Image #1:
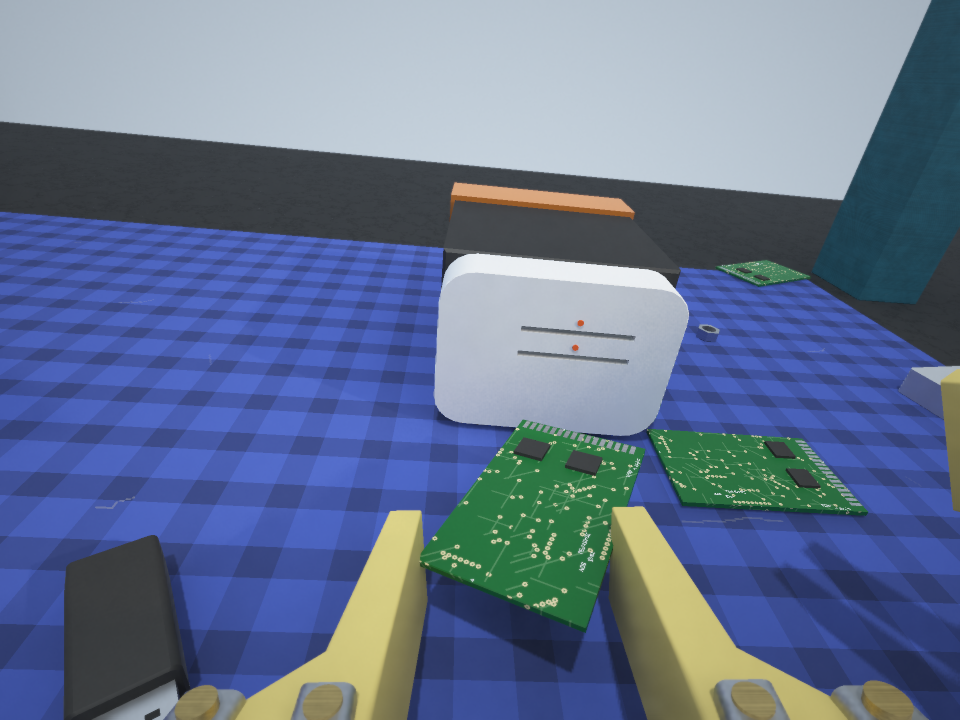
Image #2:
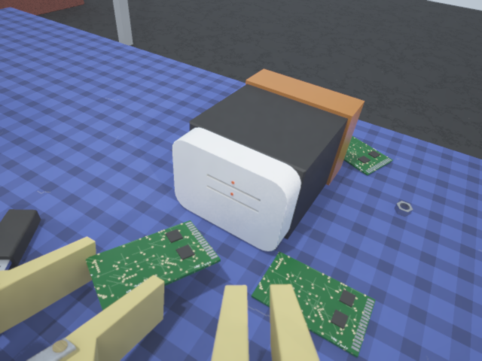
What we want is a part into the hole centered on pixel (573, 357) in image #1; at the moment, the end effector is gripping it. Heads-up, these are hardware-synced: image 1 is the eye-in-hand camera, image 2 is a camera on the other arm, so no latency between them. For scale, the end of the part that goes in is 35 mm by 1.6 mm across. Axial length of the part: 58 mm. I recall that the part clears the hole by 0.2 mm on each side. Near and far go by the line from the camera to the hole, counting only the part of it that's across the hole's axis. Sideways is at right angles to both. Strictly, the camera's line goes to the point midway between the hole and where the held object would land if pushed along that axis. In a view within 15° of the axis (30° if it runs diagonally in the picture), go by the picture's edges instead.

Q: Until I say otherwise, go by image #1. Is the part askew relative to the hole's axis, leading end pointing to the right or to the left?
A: right
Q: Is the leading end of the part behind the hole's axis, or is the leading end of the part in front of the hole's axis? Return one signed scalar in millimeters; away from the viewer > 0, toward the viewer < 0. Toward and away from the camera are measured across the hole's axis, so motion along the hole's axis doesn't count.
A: 9.7
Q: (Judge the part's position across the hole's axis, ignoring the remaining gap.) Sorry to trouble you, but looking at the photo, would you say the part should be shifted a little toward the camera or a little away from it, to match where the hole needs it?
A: toward
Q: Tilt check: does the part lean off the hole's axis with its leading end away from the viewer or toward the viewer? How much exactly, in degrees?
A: away, 12 degrees
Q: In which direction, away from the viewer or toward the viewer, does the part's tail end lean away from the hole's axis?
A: toward
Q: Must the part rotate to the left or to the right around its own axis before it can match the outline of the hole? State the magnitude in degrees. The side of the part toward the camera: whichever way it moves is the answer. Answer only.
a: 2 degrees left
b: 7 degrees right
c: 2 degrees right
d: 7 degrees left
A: b
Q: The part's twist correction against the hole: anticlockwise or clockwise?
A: The twist correction is clockwise.
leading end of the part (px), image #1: [581, 435]
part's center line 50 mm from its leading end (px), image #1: [511, 563]
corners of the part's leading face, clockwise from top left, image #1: [523, 419], [645, 448], [644, 453], [523, 423]
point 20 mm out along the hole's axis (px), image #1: [583, 393]
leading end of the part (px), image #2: [204, 239]
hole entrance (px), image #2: [231, 198]
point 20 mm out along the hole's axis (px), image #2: [211, 219]
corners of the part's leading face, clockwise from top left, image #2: [190, 220], [220, 259], [221, 261], [190, 222]
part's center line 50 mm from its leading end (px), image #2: [110, 276]
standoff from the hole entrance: 25.8 mm
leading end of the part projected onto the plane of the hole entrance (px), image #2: [231, 211]
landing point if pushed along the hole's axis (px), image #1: [568, 385]
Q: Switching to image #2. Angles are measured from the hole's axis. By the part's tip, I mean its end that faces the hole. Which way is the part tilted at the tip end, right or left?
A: Right
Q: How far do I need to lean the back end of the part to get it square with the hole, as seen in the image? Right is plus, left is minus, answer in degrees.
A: 24°
